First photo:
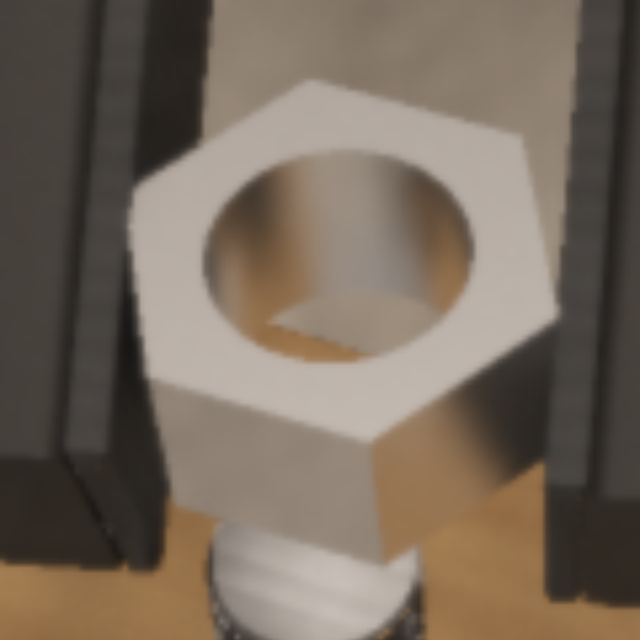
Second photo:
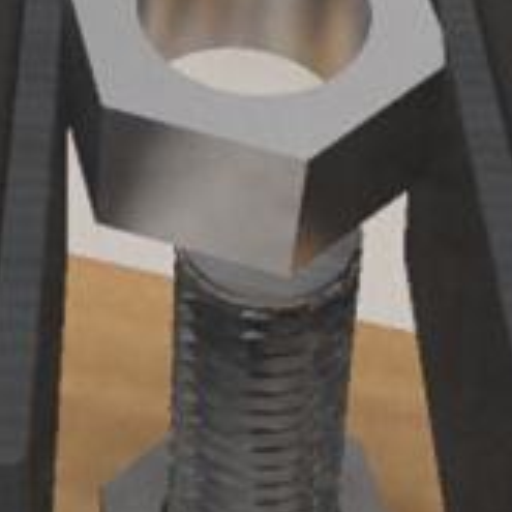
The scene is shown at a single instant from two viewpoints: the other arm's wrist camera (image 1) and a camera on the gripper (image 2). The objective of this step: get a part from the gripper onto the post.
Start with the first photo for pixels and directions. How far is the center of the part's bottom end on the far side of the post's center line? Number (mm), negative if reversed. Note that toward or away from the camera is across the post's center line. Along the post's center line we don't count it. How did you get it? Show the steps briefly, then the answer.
The first photo: bottom at [354, 392], post at [314, 560]
The second photo: bottom at [238, 130], post at [269, 229]
Let g be the gap along the axis, d the offset away from the first photo's camera, and s the offset to the right in the first photo
s ≈ 2.2 mm
In the first photo it looks 6.8 mm out along the axis: 0.54 g + 0.84 d - 0.01 s = 6.8
In the second photo it looks 4.6 mm out along the axis: 0.67 g - 0.73 d - 0.17 s = 4.6
Solving: g = 9.6 mm, d = 2.0 mm
So: 2.0
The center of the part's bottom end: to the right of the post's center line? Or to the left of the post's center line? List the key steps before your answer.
Bottom at [354, 392], post at [314, 560]
Gap along the axis ≈ 9.6 mm
Pushed straight on, it lands at [362, 520]
Its miss has a component of 50.5 px to the right
Scale that way ≈ 22.47 px/mm
Offset = 50.5 / 22.47 = 2.2 mm
So: right
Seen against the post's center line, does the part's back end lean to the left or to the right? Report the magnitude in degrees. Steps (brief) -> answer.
Bottom at [354, 392]
10 mm back along its center line: [335, 228]
If it were straight, that would be at [346, 238]
The difference has a component of 10.5 px to the left
At about 25.77 px/mm, that's 10.5 / 25.77 = 0.4 mm
Its back end leans asin(0.4 / 10) = 2° that way, so its bottom points to the right
So: 2 degrees left
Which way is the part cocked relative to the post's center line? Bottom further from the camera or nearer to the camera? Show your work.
If it were straight, the part would be seen about 36° from end-on
It's seen about 39° from end-on
Its back end leans 39 - 36 = 3° further from the camera, so its bottom points nearer to the camera
So: nearer
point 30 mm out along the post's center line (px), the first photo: [275, 96]
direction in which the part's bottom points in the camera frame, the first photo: [0.05, 0.44, 0.90]
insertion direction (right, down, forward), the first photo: [0.00, 0.39, 0.92]
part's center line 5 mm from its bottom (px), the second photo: [247, 59]
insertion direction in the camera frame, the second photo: [-0.01, 0.68, 0.73]
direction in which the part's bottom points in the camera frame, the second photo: [-0.06, 0.64, 0.76]
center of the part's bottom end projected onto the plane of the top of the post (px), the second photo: [232, 262]
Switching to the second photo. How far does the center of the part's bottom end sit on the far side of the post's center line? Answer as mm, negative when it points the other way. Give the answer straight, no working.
-2.4
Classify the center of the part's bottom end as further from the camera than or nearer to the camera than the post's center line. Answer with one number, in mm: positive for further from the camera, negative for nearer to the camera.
-2.4
